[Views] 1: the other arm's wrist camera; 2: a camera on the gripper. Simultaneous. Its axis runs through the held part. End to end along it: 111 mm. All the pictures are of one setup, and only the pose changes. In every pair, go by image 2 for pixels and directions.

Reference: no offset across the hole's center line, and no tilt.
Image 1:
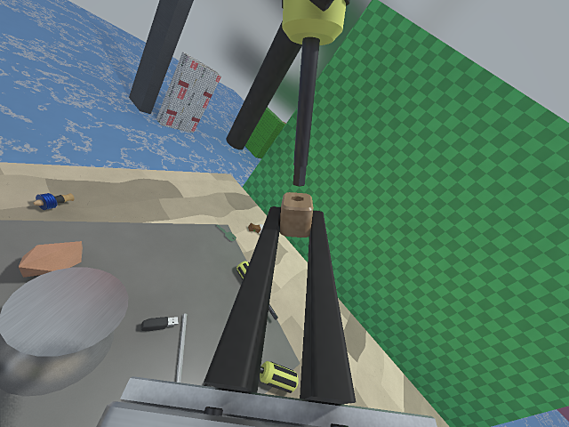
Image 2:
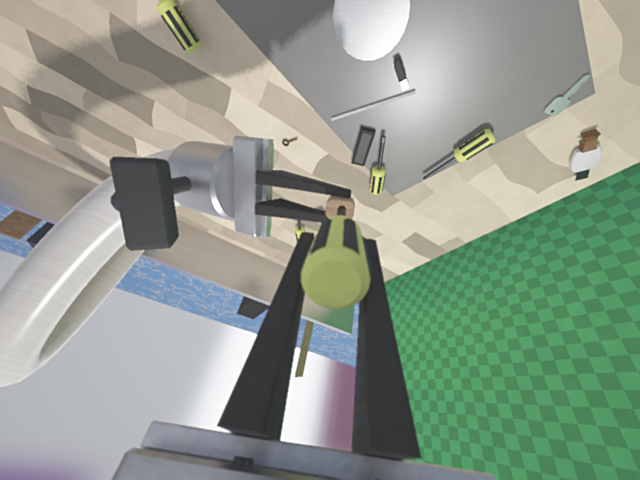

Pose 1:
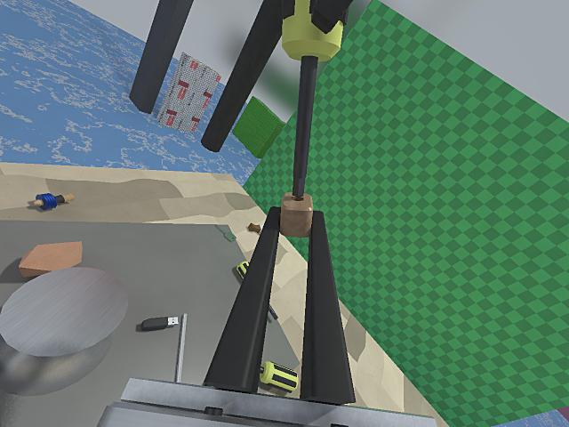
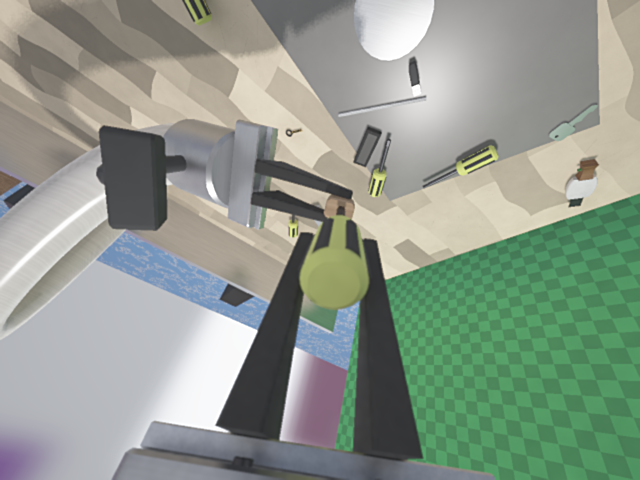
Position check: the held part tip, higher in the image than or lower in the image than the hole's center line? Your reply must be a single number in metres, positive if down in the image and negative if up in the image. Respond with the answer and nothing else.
0.000

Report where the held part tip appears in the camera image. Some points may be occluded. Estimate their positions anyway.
(341, 210)

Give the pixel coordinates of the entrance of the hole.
(341, 210)

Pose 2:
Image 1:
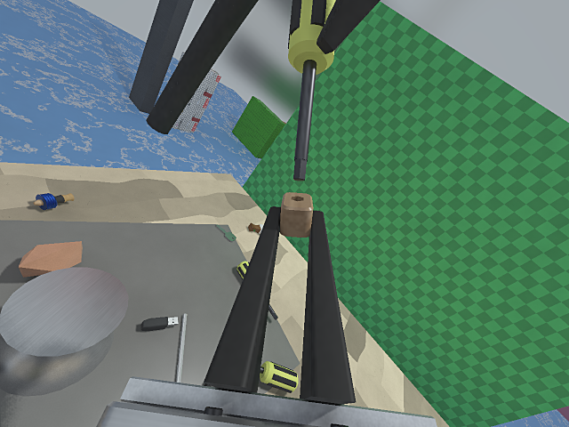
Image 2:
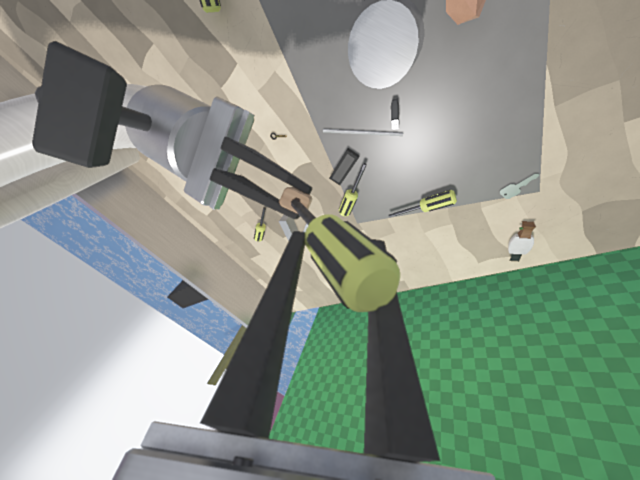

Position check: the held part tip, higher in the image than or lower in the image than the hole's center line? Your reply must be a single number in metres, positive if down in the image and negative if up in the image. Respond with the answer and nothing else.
0.000

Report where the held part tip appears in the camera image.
(294, 202)

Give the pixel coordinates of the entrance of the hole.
(296, 201)

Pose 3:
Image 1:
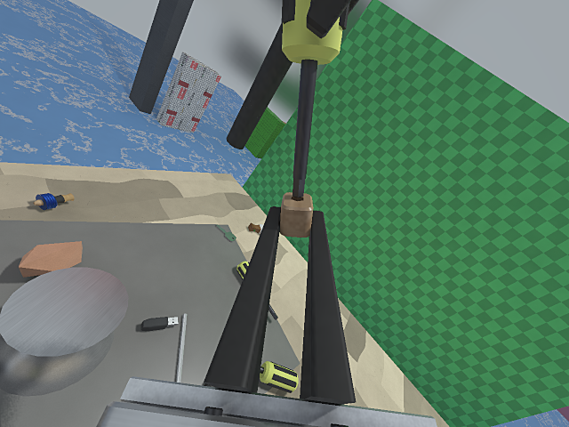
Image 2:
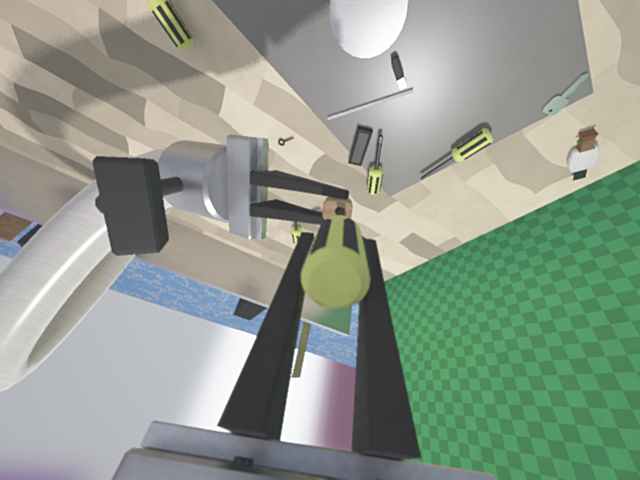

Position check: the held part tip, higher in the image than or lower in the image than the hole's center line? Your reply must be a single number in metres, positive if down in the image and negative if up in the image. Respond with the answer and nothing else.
0.000

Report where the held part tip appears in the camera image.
(341, 211)

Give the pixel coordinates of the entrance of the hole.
(339, 211)

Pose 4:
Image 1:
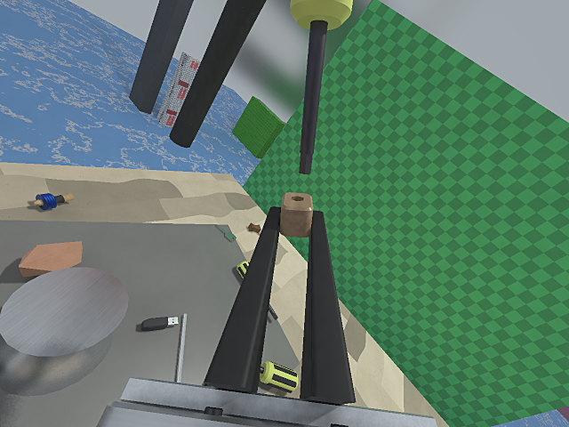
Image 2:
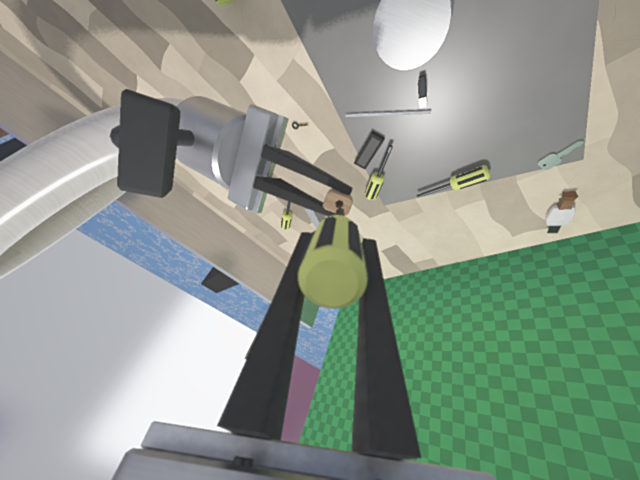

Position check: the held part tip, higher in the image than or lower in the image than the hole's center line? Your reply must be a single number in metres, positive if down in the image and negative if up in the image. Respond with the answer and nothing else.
0.003

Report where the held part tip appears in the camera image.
(340, 211)

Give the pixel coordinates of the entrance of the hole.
(339, 204)
